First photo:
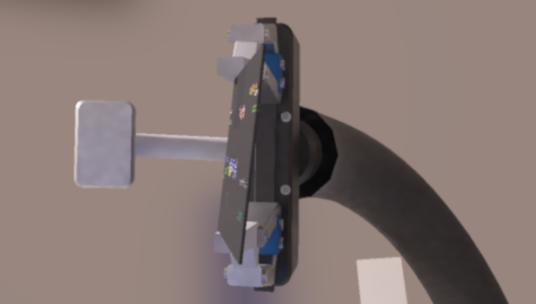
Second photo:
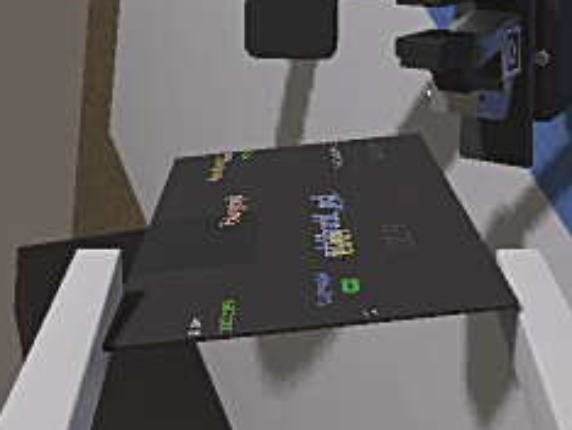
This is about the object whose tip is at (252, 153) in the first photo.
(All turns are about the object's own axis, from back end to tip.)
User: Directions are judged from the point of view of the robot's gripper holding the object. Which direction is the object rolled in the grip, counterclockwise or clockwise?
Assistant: counterclockwise
